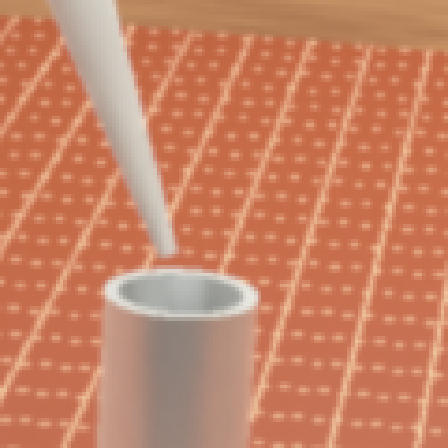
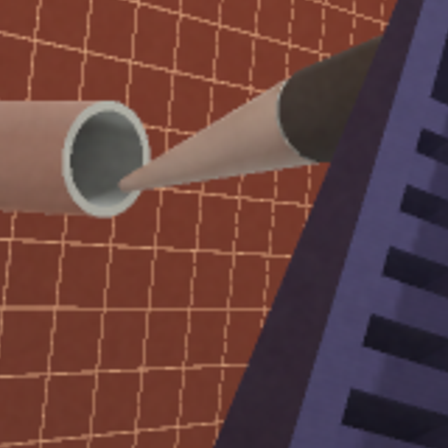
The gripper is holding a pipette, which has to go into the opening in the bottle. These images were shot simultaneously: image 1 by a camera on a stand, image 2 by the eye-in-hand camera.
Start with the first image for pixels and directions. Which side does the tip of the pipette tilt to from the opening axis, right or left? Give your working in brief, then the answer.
Tip at (167, 254)
20 mm back along its center line: (108, 81)
If it were straight, that would be at (177, 77)
The difference has a component of 68.9 px left
At about 9.26 px/mm, that's 68.9 / 9.26 = 7.4 mm
Its tail end leans asin(7.4 / 20) = 22° that way, so its tip points right
Final answer: Right
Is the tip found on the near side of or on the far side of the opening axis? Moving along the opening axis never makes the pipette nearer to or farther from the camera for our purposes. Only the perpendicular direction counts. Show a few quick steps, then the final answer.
The first image: tip at (167, 254), opening at (181, 293)
The second image: tip at (126, 185), opening at (107, 158)
Let g be the gap along the axis, d the offset away from the first image's camera, and s the offset to the right in the first image
s ≈ -1.7 mm
In the first image it looks 4.1 mm out along the axis: 0.95 g + 0.31 d = 4.1
In the second image it looks 3.6 mm across the axis (down is positive): -1.0 d - 0.04 s = 3.6
Solving: g = 5.5 mm, d = -3.5 mm
Final answer: Near side
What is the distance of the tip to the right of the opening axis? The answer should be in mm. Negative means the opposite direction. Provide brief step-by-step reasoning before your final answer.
Tip at (167, 254), opening at (181, 293)
Gap along the axis ≈ 5.5 mm
Pushed straight in, it lands at (165, 302)
Its miss has a component of 15.3 px left
Scale that way ≈ 9.11 px/mm
Offset = 15.3 / 9.11 = 1.7 mm
Final answer: -1.7
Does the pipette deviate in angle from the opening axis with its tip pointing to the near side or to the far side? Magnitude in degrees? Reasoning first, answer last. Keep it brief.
If it were straight, the pipette would be seen about 72° from end-on
It's seen about 84° from end-on
Its tail end leans 84 - 72 = 12° to the far side, so its tip points to the near side
Final answer: 12 deg to the near side
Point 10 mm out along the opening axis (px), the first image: (185, 206)
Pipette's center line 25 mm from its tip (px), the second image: (203, 156)
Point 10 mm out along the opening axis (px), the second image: (158, 160)
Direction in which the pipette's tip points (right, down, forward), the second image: [-0.61, 0.20, 0.76]
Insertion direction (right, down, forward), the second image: [-0.87, 0.00, 0.49]
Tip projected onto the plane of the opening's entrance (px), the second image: (98, 183)
